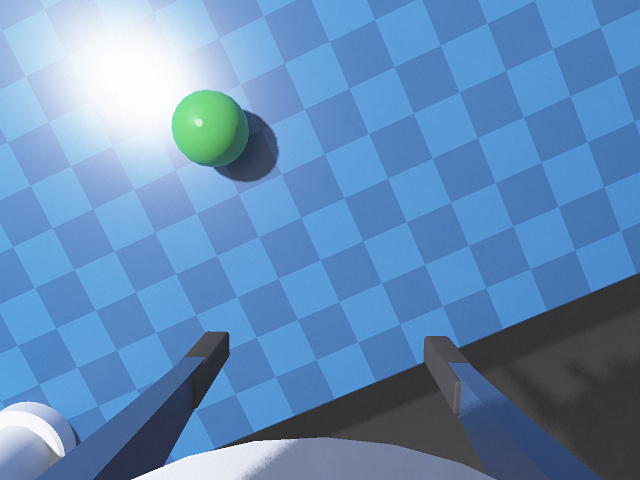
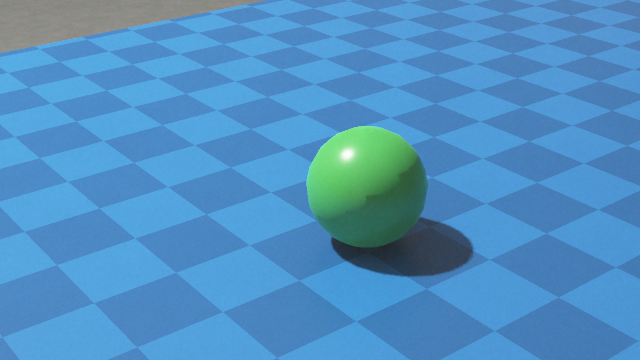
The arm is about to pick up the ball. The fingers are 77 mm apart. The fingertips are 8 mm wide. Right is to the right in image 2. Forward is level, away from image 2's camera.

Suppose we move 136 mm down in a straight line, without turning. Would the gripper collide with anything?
No
